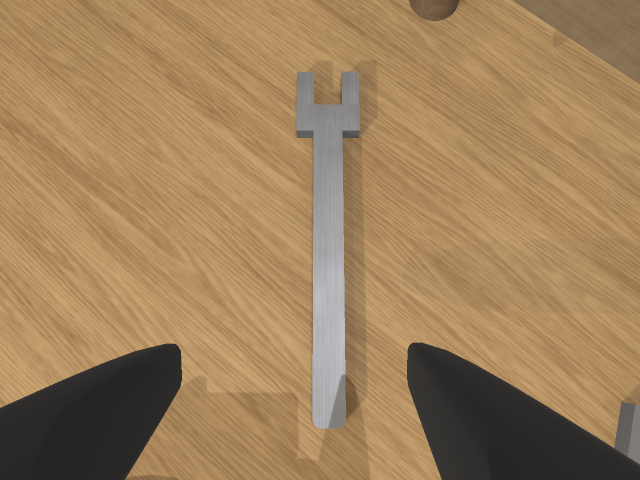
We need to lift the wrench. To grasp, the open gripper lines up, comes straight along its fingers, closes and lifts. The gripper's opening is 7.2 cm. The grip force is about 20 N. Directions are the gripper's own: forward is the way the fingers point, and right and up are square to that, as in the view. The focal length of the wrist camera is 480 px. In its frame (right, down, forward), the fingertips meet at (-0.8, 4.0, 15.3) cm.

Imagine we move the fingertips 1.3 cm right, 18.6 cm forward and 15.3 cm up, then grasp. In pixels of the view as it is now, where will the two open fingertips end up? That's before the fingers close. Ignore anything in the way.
(274, 45) and (381, 43)

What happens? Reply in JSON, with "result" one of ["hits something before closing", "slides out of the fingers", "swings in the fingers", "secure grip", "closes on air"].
{"result": "closes on air"}
